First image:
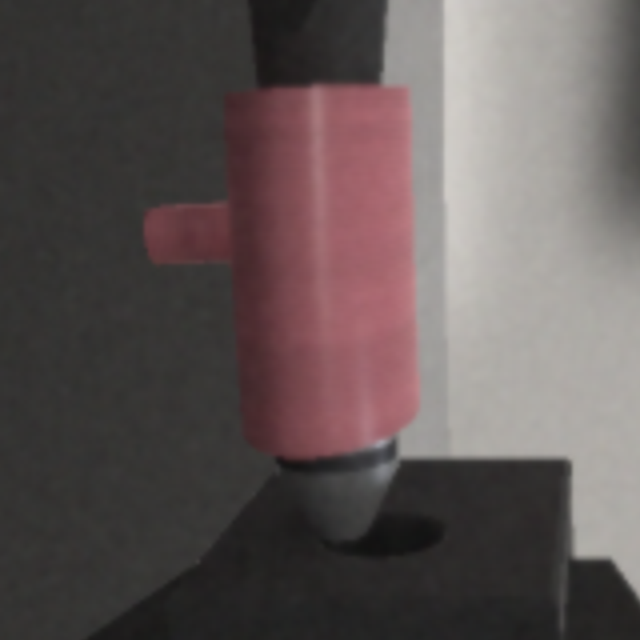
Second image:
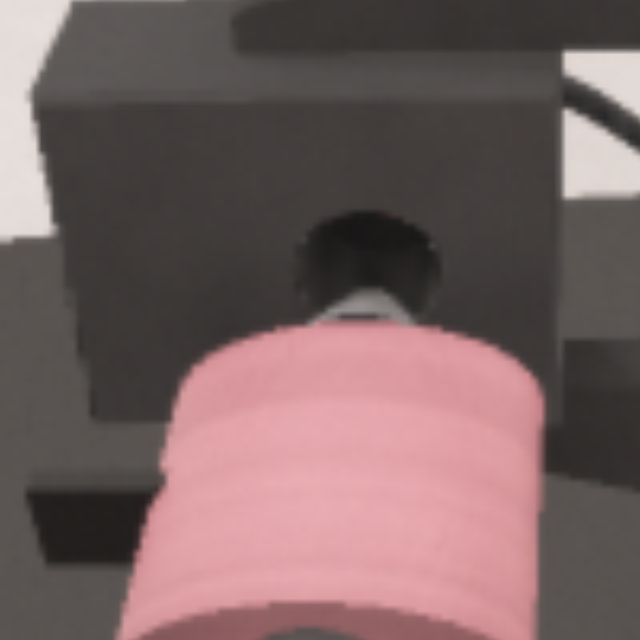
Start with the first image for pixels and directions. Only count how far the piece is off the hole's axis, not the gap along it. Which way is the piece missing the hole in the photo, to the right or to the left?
It's missing it to the left.
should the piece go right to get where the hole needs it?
yes
